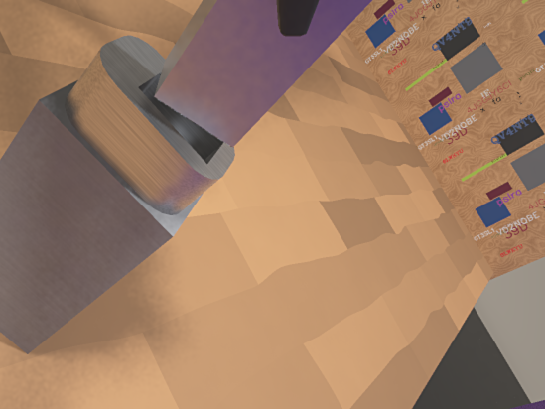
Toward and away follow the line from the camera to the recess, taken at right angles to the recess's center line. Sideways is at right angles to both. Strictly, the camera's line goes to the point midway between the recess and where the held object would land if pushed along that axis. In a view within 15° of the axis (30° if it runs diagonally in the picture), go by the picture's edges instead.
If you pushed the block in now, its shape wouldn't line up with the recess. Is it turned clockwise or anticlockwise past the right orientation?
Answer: It's turned anticlockwise past it.
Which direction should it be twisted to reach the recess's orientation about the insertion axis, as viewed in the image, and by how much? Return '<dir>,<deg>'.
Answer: clockwise,19.4
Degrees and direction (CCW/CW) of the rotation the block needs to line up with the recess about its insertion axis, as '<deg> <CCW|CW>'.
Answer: 19.4 CW
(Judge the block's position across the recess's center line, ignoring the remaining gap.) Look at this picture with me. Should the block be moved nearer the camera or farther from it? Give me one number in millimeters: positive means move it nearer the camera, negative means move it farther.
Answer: -1 mm
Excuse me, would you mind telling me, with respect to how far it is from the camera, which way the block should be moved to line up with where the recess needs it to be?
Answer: Farther from the camera
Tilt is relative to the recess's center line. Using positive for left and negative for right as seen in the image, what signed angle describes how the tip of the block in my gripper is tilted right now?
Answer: -5.4°
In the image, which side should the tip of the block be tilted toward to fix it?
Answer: Left
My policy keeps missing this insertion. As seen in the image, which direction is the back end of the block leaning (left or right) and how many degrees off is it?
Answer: Left, 5.4 degrees
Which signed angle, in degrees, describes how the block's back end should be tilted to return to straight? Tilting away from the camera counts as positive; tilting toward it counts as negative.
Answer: +8.8°
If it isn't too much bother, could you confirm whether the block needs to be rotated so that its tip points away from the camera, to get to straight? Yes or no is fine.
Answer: No
